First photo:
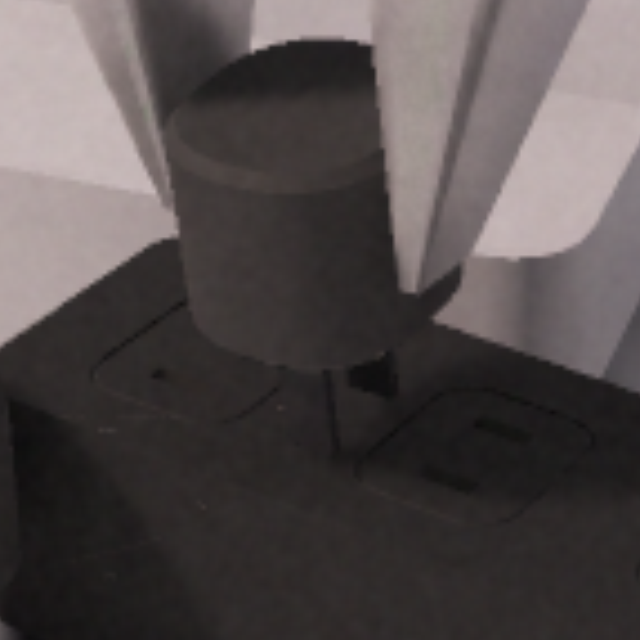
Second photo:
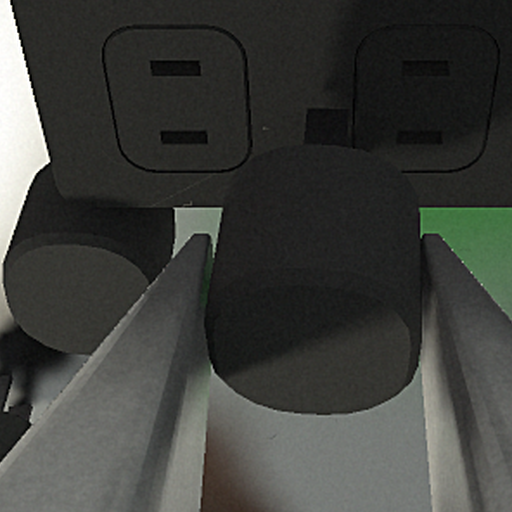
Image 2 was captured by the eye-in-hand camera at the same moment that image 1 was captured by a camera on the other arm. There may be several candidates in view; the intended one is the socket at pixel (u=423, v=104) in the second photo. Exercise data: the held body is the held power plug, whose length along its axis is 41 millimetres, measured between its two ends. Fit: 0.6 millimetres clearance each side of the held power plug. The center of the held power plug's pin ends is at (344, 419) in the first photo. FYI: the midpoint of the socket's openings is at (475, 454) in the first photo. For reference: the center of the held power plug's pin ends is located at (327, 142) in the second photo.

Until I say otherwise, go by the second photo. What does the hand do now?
Tilt the held power plug's rear end 4 deg to the right and 5 deg nearer to the camera, pivoting on its tip. Move the held power plug 15.2 mm to the right and 4.0 mm nearer to the camera. Then slide it straight in.

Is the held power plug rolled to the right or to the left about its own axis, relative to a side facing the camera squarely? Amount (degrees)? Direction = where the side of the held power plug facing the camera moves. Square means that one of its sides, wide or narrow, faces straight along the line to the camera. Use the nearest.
3 deg left
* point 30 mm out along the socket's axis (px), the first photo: (482, 225)
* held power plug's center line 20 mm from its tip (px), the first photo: (326, 273)
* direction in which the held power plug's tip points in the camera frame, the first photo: [0.02, 0.73, 0.68]
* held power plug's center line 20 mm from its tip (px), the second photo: (320, 235)
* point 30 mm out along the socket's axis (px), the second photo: (441, 233)
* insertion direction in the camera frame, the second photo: [0.00, -0.71, 0.71]
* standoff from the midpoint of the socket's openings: 2.3 mm
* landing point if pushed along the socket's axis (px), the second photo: (327, 133)
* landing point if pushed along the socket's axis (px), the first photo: (344, 436)
